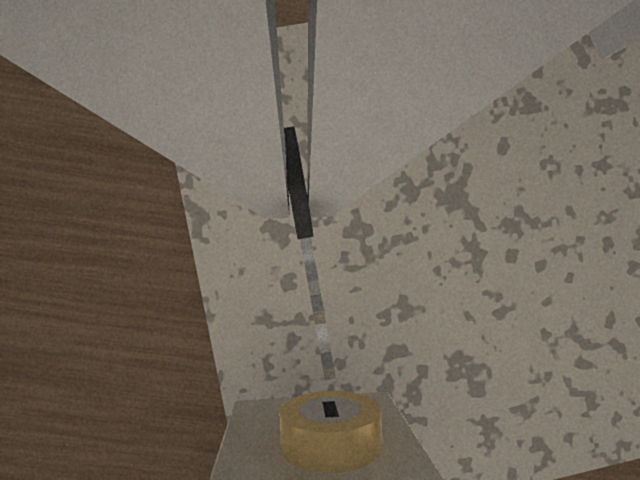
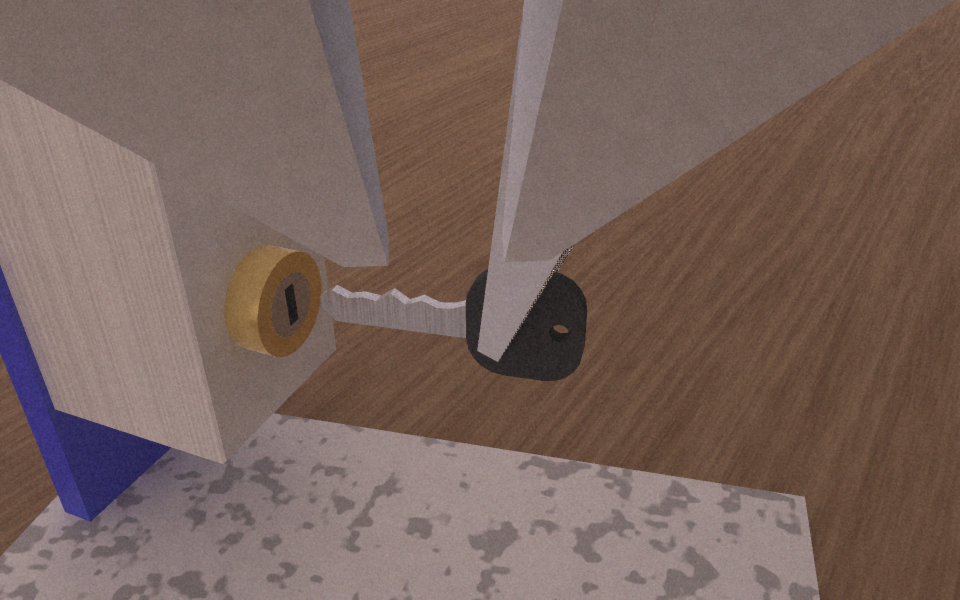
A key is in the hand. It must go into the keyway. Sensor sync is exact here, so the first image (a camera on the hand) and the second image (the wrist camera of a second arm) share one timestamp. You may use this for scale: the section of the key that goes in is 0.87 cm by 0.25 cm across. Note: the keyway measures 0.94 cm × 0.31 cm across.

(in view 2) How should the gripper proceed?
Swing the key's tail end 5 deg down in the image and 6 deg towards the camera, pivoting on its leading end. Move the key 0.27 cm down in the image and 0.19 cm away from the camera. Then guide it straight in.

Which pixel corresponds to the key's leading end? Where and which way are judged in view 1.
[329, 377]

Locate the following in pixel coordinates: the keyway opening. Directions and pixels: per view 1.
[330, 409]

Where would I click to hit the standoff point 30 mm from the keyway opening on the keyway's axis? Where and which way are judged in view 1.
[325, 281]

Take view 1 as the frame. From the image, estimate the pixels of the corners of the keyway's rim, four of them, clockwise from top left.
[322, 401], [334, 401], [339, 417], [325, 417]

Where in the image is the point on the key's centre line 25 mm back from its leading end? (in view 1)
[310, 268]

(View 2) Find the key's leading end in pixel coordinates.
[323, 298]

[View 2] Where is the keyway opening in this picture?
[291, 304]

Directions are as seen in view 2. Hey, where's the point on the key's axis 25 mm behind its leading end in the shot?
[435, 313]

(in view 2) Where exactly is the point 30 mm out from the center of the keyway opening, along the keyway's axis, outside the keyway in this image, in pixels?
[413, 333]

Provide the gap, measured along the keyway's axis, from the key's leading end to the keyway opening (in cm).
0.85

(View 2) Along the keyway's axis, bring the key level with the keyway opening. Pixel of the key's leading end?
[289, 291]

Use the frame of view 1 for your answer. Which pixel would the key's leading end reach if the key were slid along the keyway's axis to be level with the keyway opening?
[331, 415]
